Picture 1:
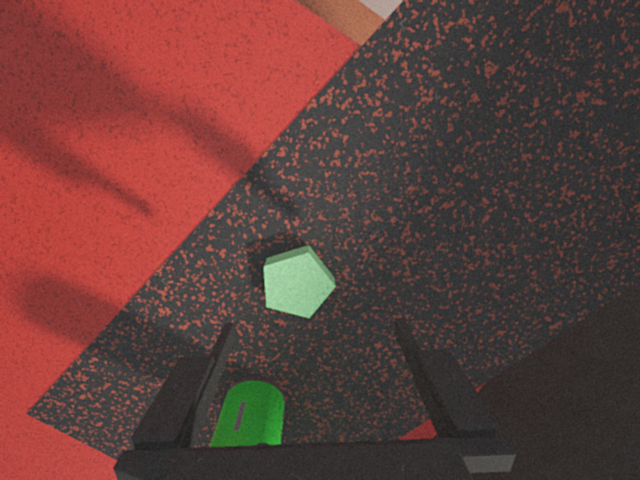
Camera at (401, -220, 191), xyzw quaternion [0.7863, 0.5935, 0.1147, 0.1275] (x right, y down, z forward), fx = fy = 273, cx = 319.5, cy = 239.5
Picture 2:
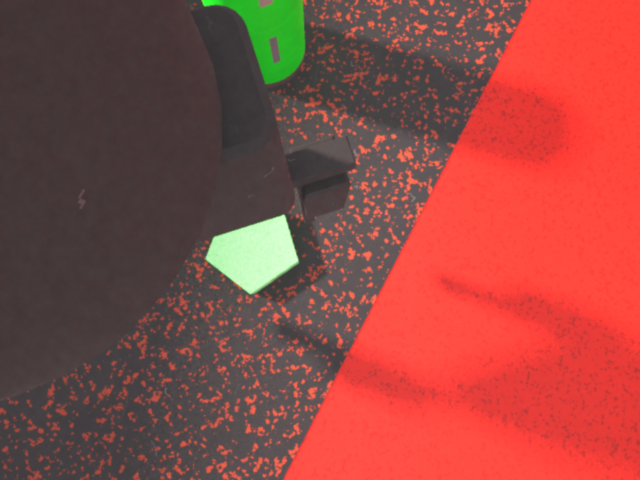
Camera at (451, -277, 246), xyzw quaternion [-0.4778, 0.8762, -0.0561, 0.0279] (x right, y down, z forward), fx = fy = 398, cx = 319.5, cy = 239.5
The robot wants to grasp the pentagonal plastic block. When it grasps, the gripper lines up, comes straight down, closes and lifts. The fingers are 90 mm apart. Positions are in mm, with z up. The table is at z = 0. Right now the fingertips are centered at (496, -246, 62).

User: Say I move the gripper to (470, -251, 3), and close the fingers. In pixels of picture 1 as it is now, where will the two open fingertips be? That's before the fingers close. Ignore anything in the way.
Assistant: (236, 251) and (358, 248)

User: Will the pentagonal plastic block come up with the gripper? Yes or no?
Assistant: No

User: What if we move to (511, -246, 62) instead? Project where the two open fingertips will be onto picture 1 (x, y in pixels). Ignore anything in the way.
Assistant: (244, 348) and (398, 344)

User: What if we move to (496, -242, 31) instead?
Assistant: (253, 297) and (387, 294)

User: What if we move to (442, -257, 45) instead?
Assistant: (188, 237) and (349, 233)

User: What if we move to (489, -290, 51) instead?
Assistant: (166, 325) and (316, 321)

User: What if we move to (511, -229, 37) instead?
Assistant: (277, 316) and (412, 313)

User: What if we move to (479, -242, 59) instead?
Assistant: (231, 298) and (393, 294)

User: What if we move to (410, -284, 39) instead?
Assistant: (120, 192) and (286, 190)
